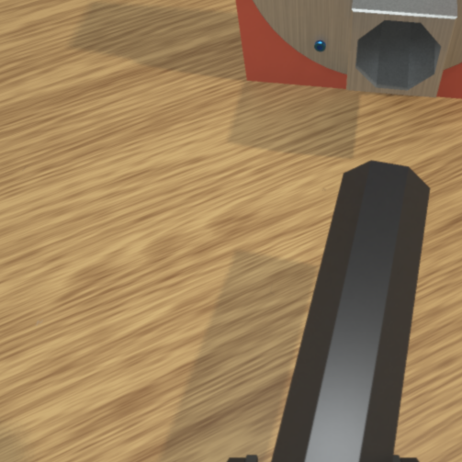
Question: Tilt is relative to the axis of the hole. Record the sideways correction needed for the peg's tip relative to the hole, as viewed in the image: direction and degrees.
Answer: Left, 5°
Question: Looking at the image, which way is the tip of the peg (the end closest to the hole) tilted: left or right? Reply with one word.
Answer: right
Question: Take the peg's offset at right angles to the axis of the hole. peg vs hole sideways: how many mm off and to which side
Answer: 1 mm, left
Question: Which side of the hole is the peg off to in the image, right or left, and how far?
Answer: Left, 1 mm
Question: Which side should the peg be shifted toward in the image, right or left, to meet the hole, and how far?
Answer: Right, 1 mm
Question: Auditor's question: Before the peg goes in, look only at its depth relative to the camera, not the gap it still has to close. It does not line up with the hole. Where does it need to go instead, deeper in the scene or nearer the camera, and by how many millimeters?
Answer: Nearer the camera, 4 mm
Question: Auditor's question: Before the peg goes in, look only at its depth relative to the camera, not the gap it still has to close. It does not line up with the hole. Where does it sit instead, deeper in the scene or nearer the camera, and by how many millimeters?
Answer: Deeper in the scene, 4 mm
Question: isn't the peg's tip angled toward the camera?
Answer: no
